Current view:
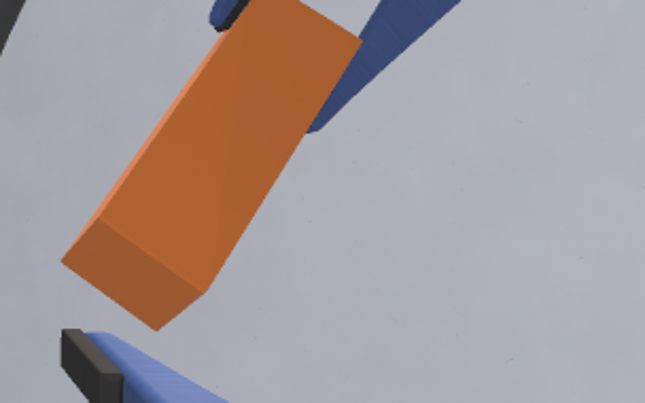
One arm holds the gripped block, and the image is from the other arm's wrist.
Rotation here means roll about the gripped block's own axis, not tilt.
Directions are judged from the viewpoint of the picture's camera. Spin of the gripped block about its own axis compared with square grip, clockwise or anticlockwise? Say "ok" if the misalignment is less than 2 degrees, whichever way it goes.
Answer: Anticlockwise

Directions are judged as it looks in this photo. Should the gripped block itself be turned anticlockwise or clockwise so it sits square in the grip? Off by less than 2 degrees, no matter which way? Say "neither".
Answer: Clockwise

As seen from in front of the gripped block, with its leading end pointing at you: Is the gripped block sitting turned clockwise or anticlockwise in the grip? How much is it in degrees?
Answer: 23 degrees anticlockwise

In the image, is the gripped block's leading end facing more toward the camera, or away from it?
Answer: Toward

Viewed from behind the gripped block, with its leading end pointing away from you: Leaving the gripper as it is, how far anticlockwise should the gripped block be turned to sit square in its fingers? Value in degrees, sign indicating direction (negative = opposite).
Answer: +23
